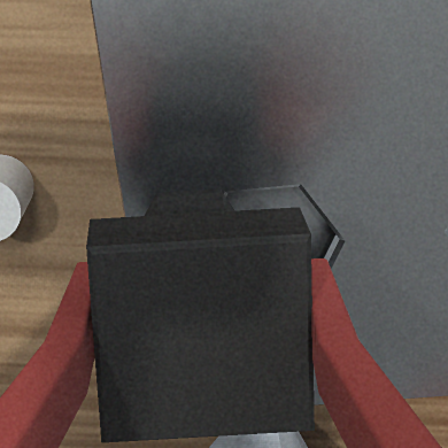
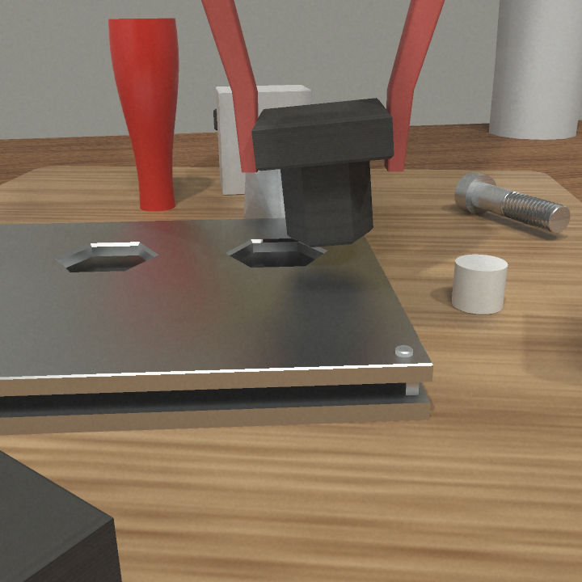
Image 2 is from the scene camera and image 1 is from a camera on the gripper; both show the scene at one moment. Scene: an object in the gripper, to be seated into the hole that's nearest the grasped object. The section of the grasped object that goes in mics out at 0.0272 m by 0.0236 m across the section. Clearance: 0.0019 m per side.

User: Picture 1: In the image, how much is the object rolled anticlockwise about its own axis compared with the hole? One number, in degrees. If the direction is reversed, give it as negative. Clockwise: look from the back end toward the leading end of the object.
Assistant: -5
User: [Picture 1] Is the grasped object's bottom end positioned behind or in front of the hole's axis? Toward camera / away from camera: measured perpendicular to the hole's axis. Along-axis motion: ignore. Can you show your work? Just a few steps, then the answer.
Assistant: Picture 1: leading end at (190, 238), hole at (269, 247)
Picture 2: leading end at (330, 235), hole at (276, 252)
Let g be the gap along the axis, d the offset away from picture 1's camera, and s the offset to the right in picture 1
s ≈ -17.5 mm
In picture 1 it looks -3.4 mm out along the axis: 0.48 g + 0.87 d + 0.08 s = -3.4
In picture 2 it looks 5.0 mm out along the axis: 0.95 g + 0.32 d + 0.02 s = 5.0
Solving: g = 7.9 mm, d = -6.6 mm
So: In front
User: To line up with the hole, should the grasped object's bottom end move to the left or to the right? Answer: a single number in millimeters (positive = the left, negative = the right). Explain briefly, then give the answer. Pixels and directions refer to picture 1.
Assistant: Leading end at (190, 238), hole at (269, 247)
Gap along the axis ≈ 7.8 mm
Pushed straight in, it lands at (191, 222)
Its miss has a component of 77.3 px to the left
Scale that way ≈ 4.42 px/mm
Offset = 77.3 / 4.42 = 17.5 mm
So: -17.5
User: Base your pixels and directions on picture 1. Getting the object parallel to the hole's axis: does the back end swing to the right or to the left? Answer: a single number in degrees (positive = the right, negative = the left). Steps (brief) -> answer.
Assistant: Leading end at (190, 238)
30 mm back along its center line: (200, 316)
If it were straight, that would be at (185, 318)
The difference has a component of 14.7 px to the right
At about 5.48 px/mm, that's 14.7 / 5.48 = 2.7 mm
Its back end leans asin(2.7 / 30) = 5° that way, so its leading end points to the left
So: -5
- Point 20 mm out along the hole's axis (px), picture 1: (276, 296)
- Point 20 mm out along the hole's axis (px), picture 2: (275, 192)
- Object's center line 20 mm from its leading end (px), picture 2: (325, 172)
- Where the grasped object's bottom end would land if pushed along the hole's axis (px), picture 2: (330, 258)
